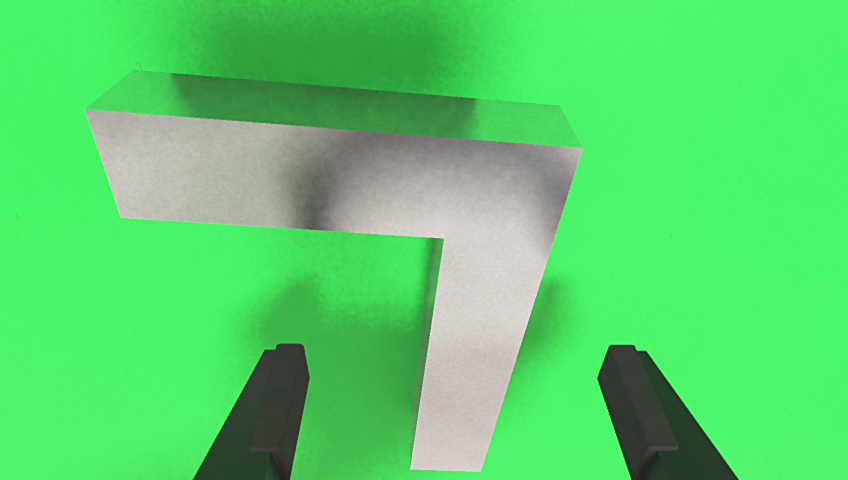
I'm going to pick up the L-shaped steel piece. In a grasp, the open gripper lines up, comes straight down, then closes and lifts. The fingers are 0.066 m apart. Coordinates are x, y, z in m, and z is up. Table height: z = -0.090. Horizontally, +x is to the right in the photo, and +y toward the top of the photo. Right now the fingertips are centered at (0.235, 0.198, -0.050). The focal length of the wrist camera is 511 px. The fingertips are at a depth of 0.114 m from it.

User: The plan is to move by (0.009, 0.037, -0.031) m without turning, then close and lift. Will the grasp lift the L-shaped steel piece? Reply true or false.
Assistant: false

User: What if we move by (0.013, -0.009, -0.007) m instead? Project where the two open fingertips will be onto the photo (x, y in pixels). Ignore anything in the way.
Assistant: (369, 362) and (637, 363)

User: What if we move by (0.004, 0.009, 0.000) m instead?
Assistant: (321, 334) and (630, 335)

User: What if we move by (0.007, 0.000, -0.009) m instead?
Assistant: (342, 329) and (619, 330)
